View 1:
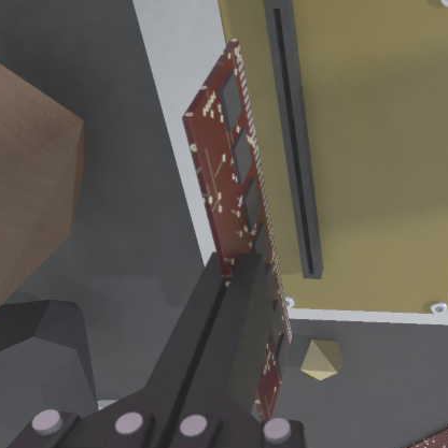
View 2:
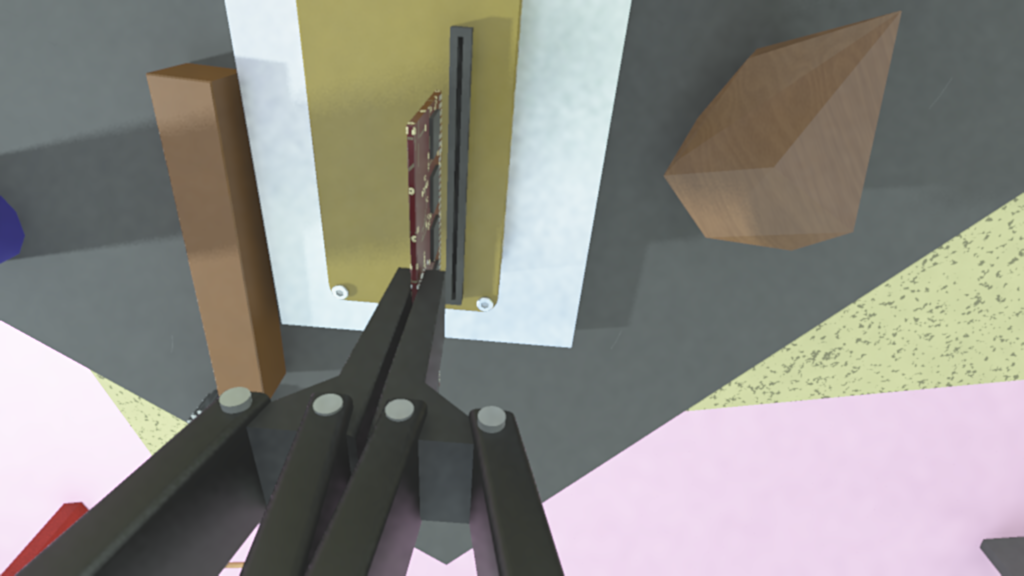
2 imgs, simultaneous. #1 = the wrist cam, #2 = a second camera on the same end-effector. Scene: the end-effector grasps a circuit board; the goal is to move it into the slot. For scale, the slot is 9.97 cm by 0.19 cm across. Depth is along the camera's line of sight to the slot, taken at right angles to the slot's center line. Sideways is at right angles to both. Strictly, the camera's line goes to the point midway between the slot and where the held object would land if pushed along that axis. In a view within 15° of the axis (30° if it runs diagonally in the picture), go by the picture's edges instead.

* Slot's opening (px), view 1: [296, 161]
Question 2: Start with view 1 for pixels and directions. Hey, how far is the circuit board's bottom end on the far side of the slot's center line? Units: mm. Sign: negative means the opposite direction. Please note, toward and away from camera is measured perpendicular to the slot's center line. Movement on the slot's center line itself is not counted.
-8.3
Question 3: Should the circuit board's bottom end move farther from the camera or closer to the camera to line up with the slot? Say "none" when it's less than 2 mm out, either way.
Farther
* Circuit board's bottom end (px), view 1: [267, 213]
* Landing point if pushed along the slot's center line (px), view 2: [454, 208]
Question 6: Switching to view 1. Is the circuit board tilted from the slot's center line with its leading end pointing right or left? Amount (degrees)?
0.0°
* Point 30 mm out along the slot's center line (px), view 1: [278, 215]
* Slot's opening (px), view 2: [456, 185]
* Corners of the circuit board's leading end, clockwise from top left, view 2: [435, 100], [441, 100], [440, 376], [435, 375]
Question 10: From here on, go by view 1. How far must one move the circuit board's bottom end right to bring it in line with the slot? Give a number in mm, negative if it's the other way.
3.0
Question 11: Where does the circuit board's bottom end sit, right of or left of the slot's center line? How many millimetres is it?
Left, 3.0 mm
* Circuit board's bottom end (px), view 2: [438, 258]
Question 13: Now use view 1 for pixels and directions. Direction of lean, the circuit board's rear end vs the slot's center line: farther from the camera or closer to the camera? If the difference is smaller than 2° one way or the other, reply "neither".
neither
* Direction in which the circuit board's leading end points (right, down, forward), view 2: [0.03, -0.51, 0.86]
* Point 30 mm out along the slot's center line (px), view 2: [445, 218]
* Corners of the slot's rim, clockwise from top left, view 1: [274, 16], [280, 17], [313, 269], [308, 269]
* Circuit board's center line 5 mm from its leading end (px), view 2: [435, 266]
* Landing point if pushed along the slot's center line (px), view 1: [294, 137]
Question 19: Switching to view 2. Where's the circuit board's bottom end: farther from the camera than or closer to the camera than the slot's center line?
Farther
